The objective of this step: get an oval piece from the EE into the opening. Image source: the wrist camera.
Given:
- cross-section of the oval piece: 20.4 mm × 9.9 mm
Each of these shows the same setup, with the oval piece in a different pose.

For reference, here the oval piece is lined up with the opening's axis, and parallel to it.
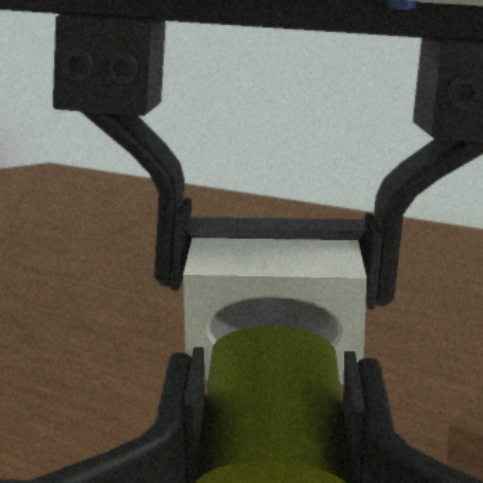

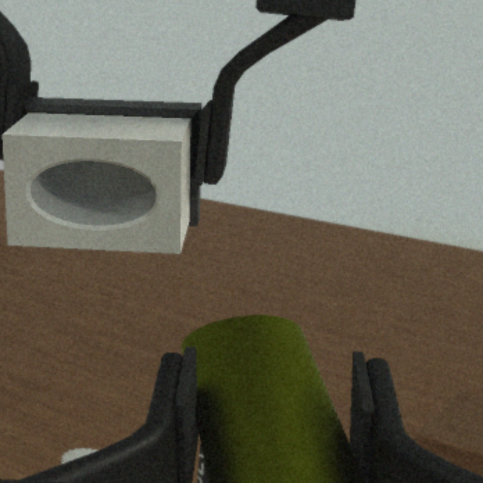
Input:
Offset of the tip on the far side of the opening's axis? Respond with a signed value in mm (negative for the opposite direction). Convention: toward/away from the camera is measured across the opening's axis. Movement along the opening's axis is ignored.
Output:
11.9
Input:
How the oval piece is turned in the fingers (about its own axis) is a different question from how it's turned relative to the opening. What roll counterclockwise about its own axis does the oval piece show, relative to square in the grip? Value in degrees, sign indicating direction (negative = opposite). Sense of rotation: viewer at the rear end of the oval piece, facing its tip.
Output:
-1.4
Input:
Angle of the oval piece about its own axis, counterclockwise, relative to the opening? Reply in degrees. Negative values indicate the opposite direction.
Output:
2.1
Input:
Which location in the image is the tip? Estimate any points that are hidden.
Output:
(242, 340)
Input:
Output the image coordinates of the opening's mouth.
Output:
(92, 194)
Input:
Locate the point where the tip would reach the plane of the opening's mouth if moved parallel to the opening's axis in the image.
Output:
(244, 307)
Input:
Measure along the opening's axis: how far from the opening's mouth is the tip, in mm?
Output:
11.7 mm

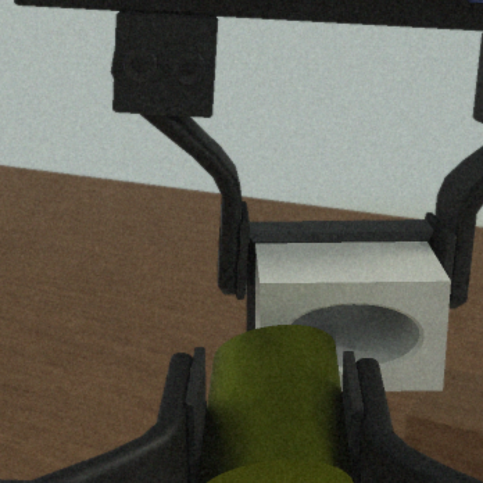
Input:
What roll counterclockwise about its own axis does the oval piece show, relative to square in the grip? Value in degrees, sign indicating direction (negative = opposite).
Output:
12.3
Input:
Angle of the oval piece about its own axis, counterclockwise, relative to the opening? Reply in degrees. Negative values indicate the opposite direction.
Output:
12.3
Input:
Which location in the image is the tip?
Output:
(273, 352)
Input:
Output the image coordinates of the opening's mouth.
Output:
(353, 338)
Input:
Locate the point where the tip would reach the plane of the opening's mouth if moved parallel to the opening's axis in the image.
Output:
(272, 345)
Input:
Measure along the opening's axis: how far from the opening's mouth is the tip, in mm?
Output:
2.3 mm

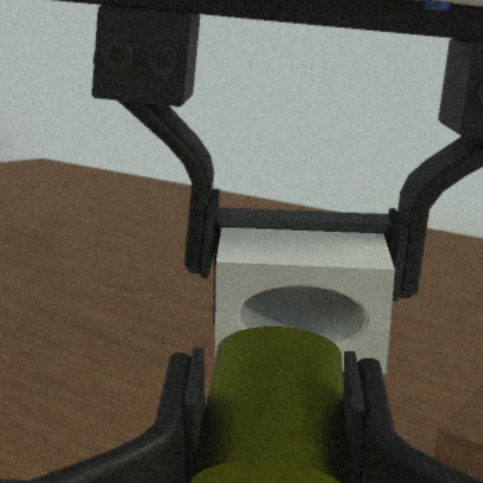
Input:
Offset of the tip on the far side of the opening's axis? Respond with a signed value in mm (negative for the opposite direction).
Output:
-0.3
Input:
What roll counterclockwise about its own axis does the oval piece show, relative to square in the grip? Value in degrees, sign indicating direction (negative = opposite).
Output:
0.0
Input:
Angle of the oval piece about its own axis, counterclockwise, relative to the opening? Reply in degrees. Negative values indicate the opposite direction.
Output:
1.7
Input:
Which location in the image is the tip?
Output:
(278, 353)
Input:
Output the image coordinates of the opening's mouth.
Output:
(302, 318)
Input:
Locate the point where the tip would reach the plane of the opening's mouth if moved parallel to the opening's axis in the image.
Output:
(278, 317)
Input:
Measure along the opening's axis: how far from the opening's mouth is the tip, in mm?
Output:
12.4 mm

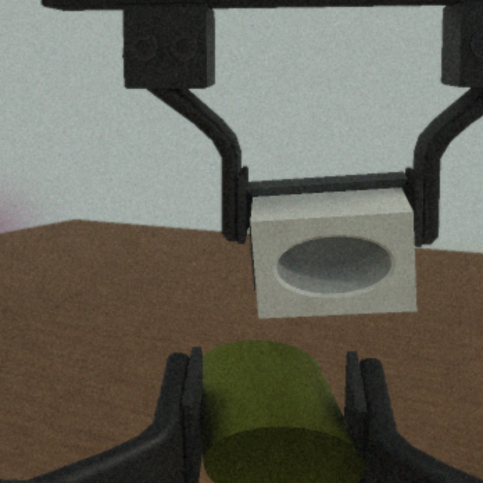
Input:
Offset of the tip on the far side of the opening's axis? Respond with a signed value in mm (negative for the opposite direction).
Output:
5.9
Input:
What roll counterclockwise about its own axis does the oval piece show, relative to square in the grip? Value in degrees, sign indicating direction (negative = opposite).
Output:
-2.8
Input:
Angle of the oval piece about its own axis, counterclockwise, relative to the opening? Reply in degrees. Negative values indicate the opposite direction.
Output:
-7.7
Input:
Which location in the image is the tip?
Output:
(259, 369)
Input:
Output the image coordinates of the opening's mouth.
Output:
(333, 266)
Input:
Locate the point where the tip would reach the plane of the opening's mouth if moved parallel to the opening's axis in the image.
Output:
(262, 297)
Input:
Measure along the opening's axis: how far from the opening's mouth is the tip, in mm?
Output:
28.8 mm
